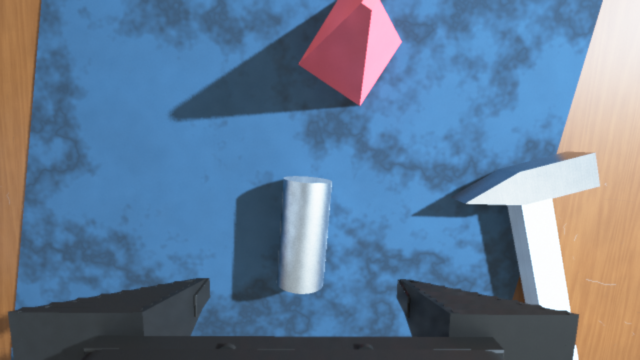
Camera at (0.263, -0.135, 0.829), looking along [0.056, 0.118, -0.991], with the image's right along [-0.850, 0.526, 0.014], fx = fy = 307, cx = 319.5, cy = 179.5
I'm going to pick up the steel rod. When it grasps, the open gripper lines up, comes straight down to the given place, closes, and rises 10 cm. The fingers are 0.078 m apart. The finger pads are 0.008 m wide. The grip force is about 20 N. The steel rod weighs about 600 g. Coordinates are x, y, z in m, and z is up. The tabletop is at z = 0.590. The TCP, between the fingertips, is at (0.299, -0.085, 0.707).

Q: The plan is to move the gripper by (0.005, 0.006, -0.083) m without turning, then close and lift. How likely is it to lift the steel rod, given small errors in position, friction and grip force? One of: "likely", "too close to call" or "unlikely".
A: unlikely

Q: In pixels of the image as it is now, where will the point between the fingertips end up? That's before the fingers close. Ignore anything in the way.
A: (307, 240)

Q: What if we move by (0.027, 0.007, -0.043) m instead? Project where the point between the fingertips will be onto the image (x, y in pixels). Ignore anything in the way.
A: (273, 284)

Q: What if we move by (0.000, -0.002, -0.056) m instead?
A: (305, 240)
